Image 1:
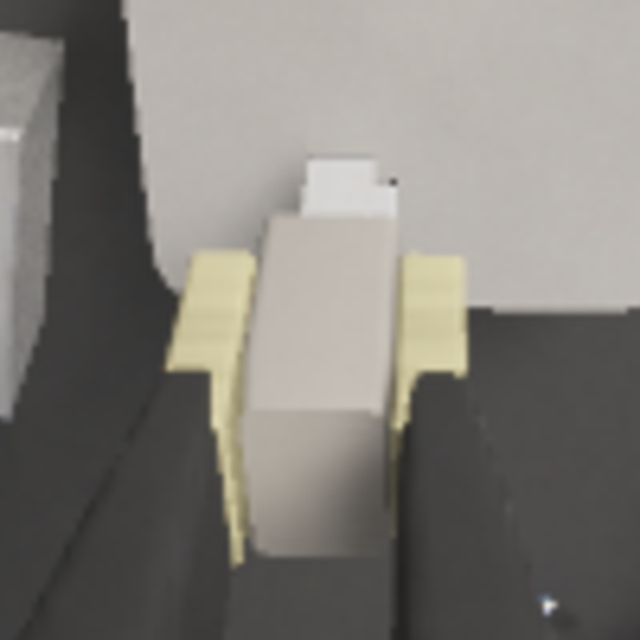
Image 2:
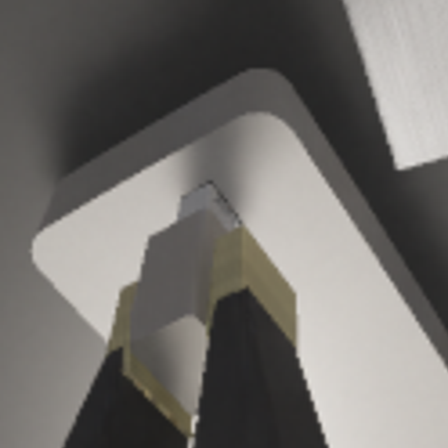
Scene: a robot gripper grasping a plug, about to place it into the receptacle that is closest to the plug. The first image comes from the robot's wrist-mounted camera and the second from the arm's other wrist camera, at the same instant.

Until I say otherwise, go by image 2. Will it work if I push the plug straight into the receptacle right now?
Yes. It's lined up and straight, so guide it straight in.
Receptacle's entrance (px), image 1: (343,200)
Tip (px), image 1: (343,202)
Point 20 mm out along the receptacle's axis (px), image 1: (330,317)
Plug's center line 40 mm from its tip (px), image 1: (318,469)
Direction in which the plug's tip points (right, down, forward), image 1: [-0.04, -0.62, 0.78]
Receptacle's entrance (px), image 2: (213,212)
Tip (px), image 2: (213,212)
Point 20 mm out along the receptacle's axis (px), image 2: (206,277)
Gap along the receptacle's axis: 0.2 mm
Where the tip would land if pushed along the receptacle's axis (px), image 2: (213,212)
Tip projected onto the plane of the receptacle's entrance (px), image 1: (343,201)
